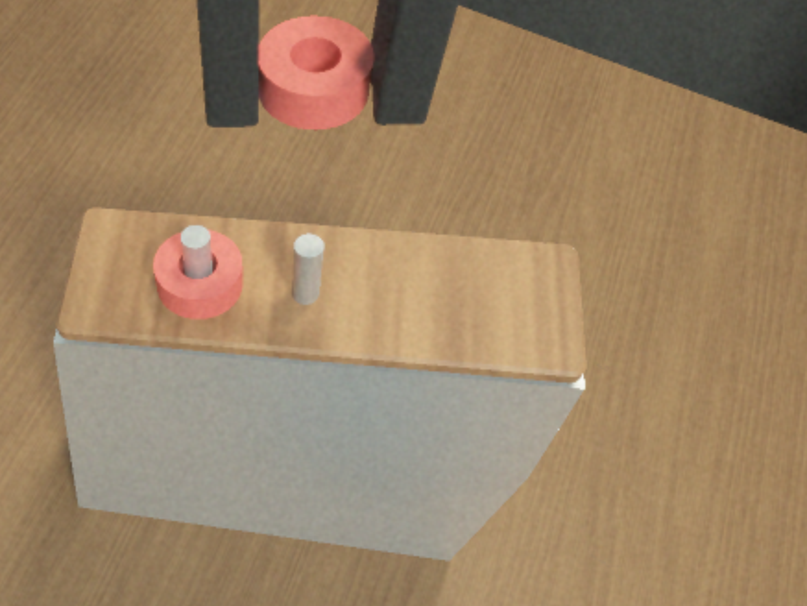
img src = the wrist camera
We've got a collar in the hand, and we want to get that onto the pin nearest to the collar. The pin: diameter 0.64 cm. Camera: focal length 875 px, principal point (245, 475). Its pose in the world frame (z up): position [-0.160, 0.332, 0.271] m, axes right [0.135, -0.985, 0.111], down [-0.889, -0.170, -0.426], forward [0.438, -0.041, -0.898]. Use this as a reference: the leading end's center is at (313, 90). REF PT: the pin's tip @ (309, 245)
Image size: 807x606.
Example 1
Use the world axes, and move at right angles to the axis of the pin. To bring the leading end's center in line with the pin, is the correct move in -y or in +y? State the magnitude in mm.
2 mm -y
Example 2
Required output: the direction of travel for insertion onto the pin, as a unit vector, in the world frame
[0.00, -0.12, -0.99]
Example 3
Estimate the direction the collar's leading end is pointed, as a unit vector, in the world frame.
[0.00, -0.12, -0.99]
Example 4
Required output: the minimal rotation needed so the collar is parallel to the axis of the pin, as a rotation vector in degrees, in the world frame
[0, 0, 0]
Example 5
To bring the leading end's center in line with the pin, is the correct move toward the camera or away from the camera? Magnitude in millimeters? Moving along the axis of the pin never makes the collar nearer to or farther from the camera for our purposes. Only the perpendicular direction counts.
4 mm toward
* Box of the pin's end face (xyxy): [294, 234, 323, 257]
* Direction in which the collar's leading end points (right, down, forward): [0.01, 0.44, 0.90]
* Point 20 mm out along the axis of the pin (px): (314, 176)
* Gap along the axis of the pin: 36 mm
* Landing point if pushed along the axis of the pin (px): (303, 229)
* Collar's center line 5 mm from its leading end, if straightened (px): (314, 66)
